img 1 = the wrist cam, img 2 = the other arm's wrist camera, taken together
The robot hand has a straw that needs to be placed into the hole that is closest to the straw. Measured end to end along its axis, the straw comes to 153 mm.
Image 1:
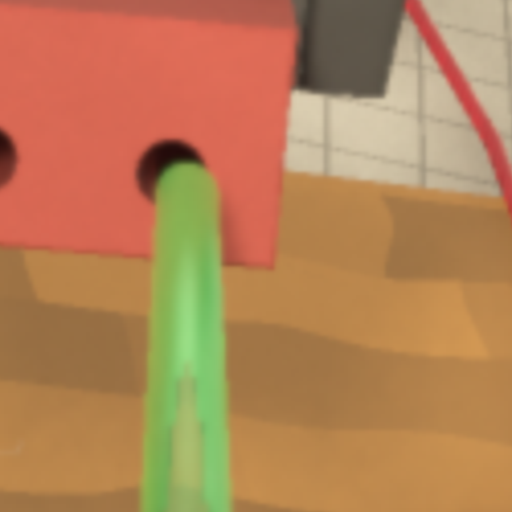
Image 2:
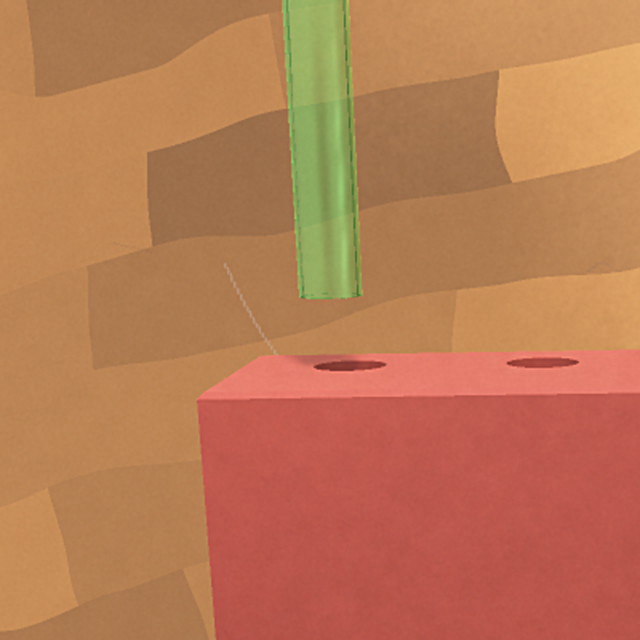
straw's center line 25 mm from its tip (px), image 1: (187, 272)
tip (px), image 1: (187, 193)
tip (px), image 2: (330, 296)
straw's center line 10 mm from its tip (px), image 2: (323, 150)
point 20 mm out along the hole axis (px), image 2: (335, 72)
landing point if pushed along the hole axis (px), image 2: (334, 365)
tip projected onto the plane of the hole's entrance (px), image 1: (187, 180)
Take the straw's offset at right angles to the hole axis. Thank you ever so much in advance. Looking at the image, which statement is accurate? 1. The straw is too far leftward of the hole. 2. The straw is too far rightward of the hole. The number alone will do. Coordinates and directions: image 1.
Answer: 2
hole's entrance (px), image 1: (171, 174)
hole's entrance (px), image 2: (350, 365)
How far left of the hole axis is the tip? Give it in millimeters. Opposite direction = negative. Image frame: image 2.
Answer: 1.1
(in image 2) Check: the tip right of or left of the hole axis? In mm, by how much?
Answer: 1.1 mm left
